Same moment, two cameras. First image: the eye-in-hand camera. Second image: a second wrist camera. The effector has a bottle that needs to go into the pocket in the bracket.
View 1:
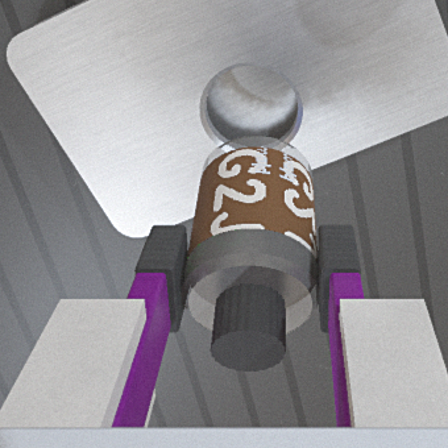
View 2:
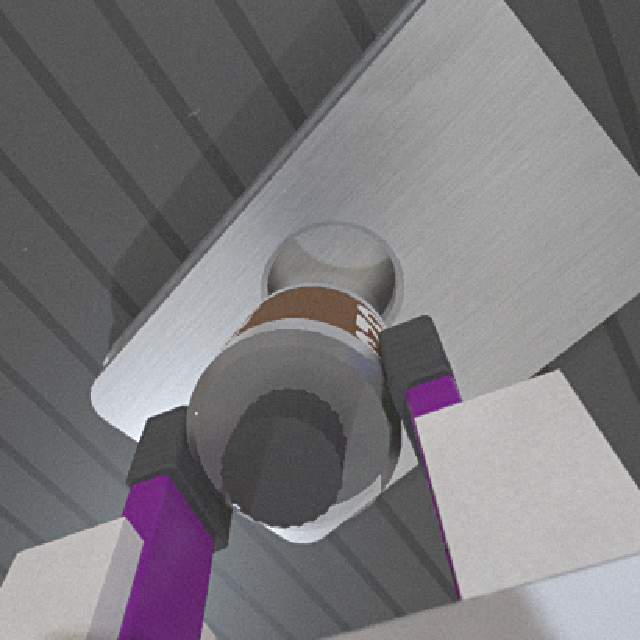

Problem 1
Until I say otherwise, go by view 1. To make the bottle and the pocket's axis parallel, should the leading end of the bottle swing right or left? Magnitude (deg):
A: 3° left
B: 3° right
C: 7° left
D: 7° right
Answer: B
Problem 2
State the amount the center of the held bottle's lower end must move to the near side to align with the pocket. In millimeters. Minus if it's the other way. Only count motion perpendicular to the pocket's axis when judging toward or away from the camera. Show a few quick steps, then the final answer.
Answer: View 1: leading end at (257, 174), pocket at (251, 111)
View 2: leading end at (315, 359), pocket at (332, 292)
Let g be the gap along the axis, d the offset away from view 1's camera, and s the offset to the right in view 1
s ≈ 5.1 mm
In view 1 it looks 18.9 mm out along the axis: 0.39 g + 0.92 d - 0.03 s = 18.9
In view 2 it looks 13.9 mm out along the axis: 0.4 g - 0.91 d + 0.11 s = 13.9
Solving: g = 41.0 mm, d = 3.3 mm
So: 3.3
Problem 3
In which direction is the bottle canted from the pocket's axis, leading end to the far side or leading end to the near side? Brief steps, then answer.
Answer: Leading end at (257, 174)
50 mm back along its center line: (249, 318)
If it were straight, that would be at (245, 279)
The difference has a component of 42.6 px to the far side
At about 3.44 px/mm, that's 42.6 / 3.44 = 12.4 mm
Its back end leans asin(12.4 / 50) = 14° that way, so its leading end points to the near side
So: near side
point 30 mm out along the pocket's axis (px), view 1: (245, 146)
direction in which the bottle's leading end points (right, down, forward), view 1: [-0.01, -0.57, 0.82]
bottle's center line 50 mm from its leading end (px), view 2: (288, 449)
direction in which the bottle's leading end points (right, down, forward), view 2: [0.11, -0.36, 0.93]
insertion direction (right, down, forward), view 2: [0.00, -0.56, 0.83]
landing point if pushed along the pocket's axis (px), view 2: (311, 285)
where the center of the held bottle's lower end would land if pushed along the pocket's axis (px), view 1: (263, 121)
